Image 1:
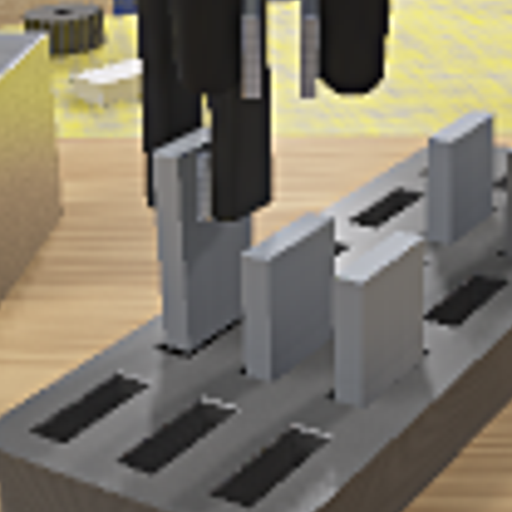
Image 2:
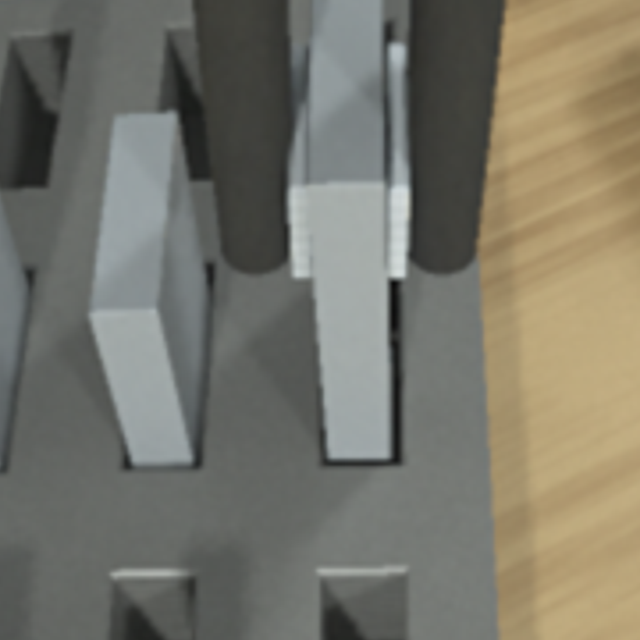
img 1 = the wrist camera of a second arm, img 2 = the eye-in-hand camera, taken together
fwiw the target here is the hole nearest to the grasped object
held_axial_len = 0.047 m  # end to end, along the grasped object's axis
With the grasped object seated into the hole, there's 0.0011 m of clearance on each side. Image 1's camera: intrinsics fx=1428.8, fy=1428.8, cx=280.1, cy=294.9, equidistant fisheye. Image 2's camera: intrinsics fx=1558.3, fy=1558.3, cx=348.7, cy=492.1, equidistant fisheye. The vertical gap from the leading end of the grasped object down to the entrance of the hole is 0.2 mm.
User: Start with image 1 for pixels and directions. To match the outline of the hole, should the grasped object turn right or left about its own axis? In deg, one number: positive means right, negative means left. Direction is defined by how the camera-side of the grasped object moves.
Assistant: 0
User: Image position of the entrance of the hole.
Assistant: (209, 327)
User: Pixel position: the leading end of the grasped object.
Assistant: (211, 325)
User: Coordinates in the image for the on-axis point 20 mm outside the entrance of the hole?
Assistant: (205, 248)
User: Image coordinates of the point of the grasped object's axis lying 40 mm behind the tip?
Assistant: (202, 165)
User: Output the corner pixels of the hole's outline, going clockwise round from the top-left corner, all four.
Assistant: (155, 348), (229, 299), (260, 307), (188, 357)
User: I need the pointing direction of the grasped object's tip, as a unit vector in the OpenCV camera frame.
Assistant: [0.03, 0.91, 0.42]
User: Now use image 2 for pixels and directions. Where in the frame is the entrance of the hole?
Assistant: (361, 355)
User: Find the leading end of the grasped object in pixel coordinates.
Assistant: (359, 359)
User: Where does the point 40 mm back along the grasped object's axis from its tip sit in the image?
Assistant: (348, 124)
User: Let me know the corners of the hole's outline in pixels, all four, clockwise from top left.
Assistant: (323, 258), (398, 256), (402, 463), (321, 464)
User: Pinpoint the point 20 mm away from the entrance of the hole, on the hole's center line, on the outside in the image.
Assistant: (355, 249)
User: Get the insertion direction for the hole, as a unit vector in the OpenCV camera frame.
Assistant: [0.04, 0.50, 0.87]
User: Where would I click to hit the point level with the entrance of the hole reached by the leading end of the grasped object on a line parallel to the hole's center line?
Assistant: (359, 359)
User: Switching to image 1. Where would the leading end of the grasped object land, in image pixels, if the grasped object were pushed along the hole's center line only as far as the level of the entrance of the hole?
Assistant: (211, 326)
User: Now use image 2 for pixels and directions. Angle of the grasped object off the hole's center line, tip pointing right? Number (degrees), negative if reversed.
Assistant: 0
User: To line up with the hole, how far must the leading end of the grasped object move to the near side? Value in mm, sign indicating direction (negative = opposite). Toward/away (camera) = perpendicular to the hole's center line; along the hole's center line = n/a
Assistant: -0.6
